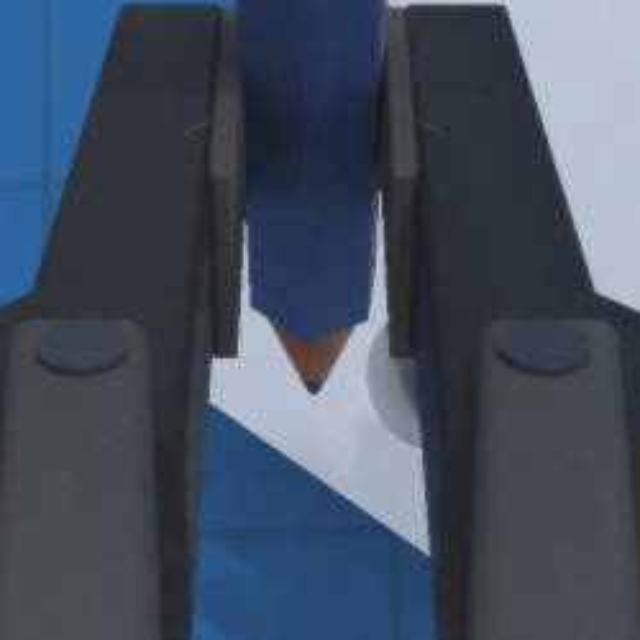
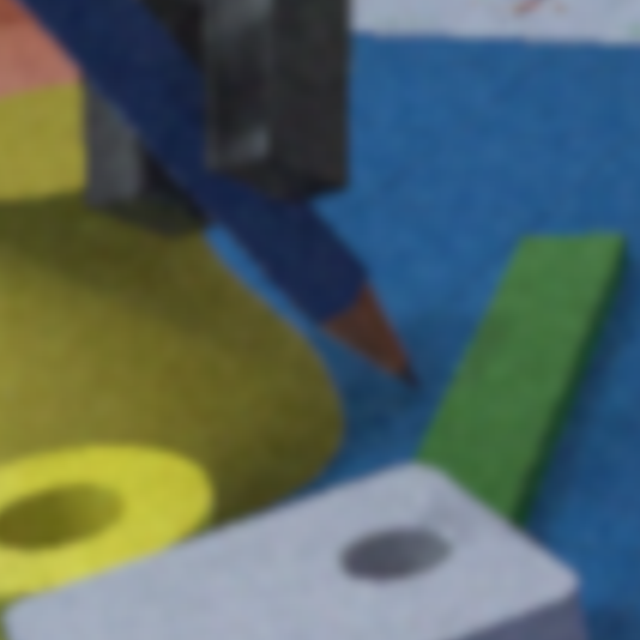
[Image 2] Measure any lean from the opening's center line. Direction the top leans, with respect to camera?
Toward the camera.
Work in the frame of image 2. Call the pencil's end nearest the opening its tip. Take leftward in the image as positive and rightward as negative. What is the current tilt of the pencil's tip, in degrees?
-26.6°
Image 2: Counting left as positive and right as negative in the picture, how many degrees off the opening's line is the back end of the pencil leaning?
26.6°
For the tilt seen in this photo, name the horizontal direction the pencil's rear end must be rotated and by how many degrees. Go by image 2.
Right, 26.6°
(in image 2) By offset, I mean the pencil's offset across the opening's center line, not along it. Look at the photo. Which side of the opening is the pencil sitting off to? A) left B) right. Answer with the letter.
B
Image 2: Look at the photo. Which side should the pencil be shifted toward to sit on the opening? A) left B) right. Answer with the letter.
A
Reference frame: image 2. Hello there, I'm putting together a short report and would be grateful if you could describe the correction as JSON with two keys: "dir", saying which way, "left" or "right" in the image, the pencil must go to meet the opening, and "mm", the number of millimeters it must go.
{"dir": "left", "mm": 6.0}
